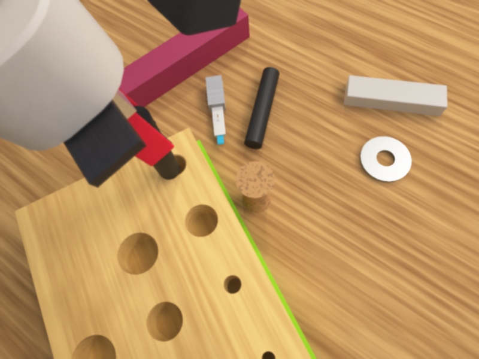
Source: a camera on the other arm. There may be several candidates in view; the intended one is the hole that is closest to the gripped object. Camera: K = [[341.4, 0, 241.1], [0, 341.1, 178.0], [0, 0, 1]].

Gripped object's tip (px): [169, 169]
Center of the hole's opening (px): [174, 164]
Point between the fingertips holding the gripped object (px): [152, 142]
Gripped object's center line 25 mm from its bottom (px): [161, 158]
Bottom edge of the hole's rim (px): [173, 175]
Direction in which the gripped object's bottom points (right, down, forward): [0.03, 0.31, 0.95]
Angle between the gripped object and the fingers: 12.4 degrees
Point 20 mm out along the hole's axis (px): [168, 154]
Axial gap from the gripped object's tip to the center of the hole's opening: 2.3 mm
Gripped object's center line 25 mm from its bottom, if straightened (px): [160, 156]
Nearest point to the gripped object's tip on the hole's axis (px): [173, 163]
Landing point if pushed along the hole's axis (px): [170, 170]

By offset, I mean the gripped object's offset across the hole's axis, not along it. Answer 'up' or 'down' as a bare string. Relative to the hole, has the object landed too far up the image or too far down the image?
down

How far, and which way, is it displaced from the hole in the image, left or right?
3.2 mm left

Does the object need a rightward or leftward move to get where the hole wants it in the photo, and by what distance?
Rightward, 3.2 mm

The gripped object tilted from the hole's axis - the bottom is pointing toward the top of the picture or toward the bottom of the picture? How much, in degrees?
Up, 2.8 degrees
